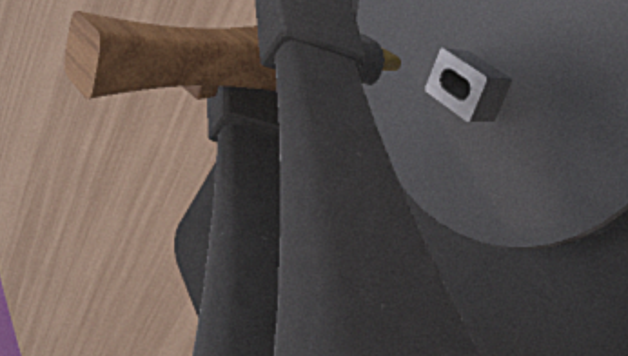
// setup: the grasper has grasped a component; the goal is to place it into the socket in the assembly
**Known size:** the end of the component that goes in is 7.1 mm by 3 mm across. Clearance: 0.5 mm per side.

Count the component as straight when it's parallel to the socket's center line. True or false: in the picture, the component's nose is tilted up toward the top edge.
True
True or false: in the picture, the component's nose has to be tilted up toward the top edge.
False
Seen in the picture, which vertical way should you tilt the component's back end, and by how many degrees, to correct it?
Up, 3°
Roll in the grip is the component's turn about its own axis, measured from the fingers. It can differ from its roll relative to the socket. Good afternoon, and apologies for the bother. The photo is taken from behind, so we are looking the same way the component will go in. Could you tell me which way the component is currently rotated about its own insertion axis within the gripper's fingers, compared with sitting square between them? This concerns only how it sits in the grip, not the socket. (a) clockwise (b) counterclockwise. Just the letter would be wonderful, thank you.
b
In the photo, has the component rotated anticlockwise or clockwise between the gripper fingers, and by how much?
It has rotated 27° anticlockwise between the fingers.
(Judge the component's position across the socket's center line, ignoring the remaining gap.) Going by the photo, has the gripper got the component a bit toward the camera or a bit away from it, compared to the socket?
A bit away from the camera, 9.0 mm.
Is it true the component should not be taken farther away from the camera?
Yes
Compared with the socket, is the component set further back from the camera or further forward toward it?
Further back
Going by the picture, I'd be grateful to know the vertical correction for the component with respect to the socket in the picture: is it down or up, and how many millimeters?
Down, 4.0 mm
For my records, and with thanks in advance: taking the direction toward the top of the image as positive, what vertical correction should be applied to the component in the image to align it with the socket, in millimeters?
-4.0 mm
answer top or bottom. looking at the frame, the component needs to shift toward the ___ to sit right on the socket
bottom
